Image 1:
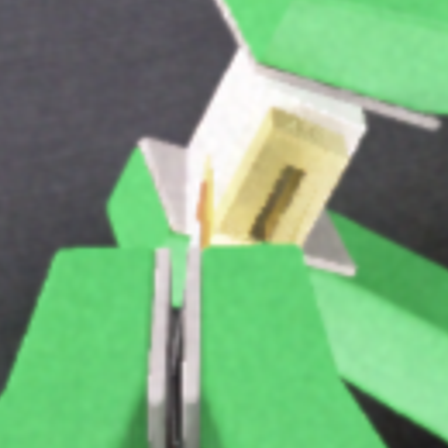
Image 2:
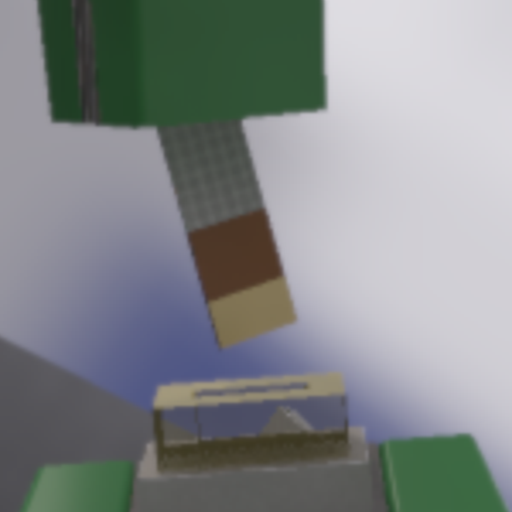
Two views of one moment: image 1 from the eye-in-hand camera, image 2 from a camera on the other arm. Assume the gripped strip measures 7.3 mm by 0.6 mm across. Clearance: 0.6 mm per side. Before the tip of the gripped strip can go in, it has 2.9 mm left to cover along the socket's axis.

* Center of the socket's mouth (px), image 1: (276, 206)
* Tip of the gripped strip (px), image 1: (210, 185)
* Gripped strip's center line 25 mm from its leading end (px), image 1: (178, 374)
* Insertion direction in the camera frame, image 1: [-0.08, -0.37, 0.93]
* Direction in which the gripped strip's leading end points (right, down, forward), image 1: [0.03, -0.52, 0.85]
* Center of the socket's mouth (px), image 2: (250, 389)
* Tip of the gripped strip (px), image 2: (258, 335)
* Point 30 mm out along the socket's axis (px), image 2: (221, 8)
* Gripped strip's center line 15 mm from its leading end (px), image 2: (209, 161)
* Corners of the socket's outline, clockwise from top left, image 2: (196, 391), (304, 382), (304, 388), (195, 396)
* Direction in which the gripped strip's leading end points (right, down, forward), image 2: [0.26, 0.96, 0.11]
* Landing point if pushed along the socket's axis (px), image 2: (261, 369)
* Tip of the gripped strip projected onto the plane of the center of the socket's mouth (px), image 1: (210, 170)

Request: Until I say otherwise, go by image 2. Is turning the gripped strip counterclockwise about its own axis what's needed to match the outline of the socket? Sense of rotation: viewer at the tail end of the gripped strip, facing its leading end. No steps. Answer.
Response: No

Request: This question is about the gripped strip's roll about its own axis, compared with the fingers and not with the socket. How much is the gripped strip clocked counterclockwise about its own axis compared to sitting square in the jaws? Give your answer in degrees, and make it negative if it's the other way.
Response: 1

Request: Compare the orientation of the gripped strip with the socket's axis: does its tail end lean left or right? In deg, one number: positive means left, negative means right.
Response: 11

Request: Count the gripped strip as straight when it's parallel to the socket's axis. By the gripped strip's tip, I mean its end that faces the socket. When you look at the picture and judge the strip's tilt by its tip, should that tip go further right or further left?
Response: The tip should go further left.

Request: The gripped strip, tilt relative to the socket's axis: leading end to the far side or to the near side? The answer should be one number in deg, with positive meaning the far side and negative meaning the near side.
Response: -1

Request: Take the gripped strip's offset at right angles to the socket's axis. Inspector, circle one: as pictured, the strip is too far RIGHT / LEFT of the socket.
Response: Right

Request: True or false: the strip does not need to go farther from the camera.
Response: True

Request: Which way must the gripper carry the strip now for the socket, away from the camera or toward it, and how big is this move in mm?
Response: Toward the camera, 7.3 mm.

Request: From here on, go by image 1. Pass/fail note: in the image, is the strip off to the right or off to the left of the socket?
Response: Off to the left

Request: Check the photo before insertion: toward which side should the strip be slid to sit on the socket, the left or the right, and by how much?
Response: The right, 6.2 mm
